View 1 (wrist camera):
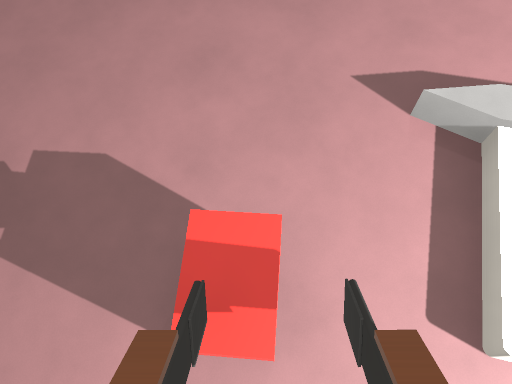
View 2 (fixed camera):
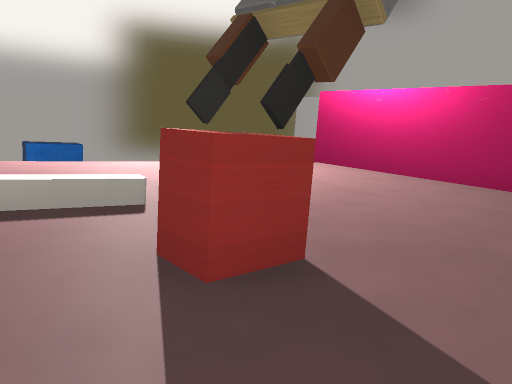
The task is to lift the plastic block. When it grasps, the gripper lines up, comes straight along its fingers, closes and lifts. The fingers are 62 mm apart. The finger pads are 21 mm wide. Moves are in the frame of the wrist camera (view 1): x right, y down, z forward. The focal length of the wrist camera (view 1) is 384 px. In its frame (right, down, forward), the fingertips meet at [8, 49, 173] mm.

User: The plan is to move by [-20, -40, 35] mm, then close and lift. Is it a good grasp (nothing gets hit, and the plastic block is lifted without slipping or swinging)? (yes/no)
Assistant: yes
